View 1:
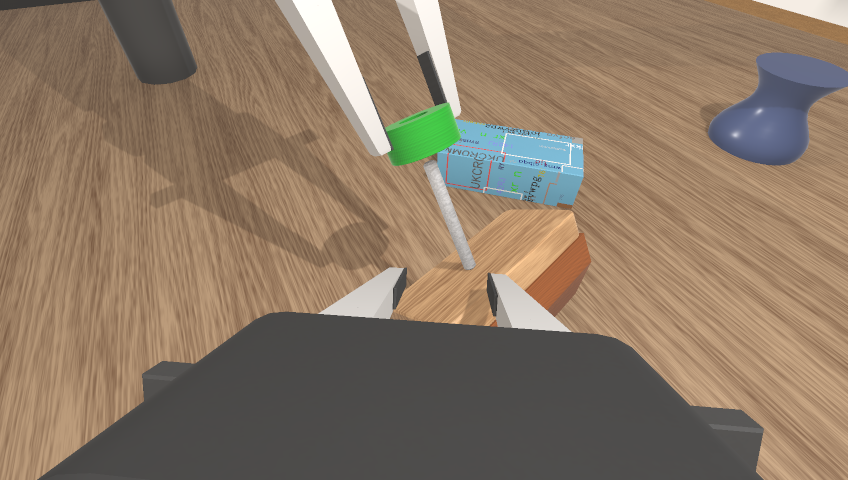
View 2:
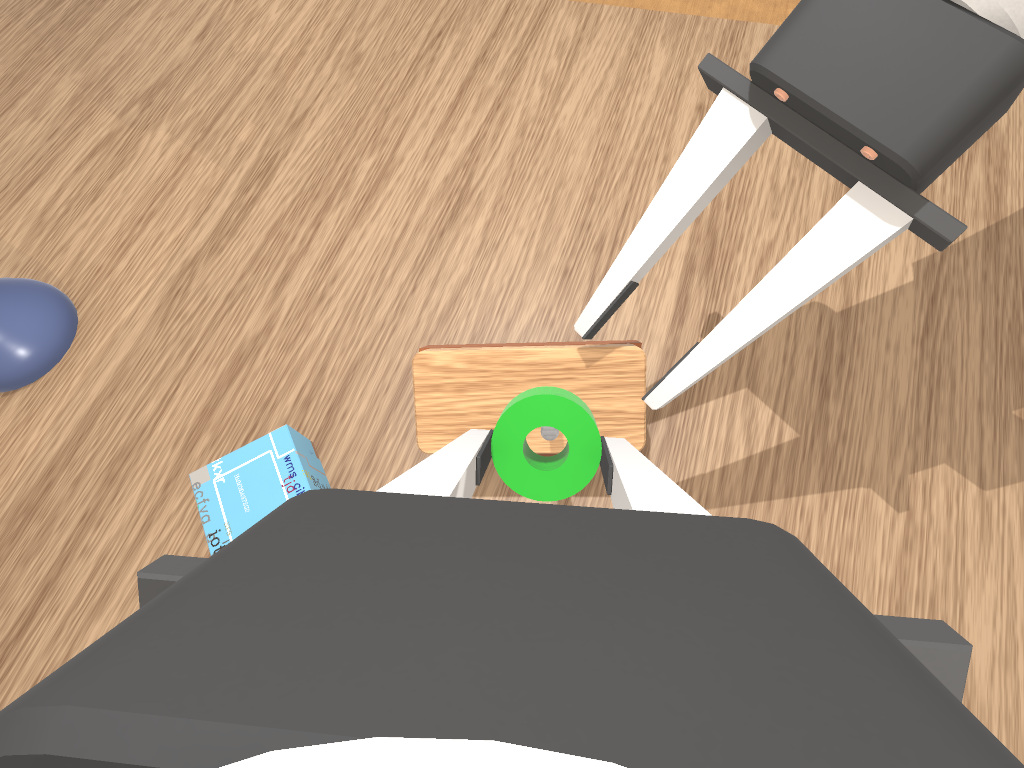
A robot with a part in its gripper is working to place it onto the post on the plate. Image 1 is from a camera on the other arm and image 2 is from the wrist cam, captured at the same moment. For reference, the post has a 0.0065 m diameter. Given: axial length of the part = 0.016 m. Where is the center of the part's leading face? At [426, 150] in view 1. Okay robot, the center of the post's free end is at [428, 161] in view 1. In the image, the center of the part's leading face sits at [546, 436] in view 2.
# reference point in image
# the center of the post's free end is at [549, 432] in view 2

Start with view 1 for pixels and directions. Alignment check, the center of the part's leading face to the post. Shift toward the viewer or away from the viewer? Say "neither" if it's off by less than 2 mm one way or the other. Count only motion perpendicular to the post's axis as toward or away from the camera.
neither
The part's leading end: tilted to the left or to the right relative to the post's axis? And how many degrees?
0°
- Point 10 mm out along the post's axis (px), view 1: [421, 141]
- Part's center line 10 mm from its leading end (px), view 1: [418, 130]
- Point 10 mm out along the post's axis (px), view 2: [549, 439]
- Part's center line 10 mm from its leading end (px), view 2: [546, 443]
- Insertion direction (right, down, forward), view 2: [0.09, -0.15, 0.98]
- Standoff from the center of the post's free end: 5 mm
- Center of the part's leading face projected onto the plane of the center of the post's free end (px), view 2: [547, 432]
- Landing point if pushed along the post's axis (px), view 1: [430, 161]
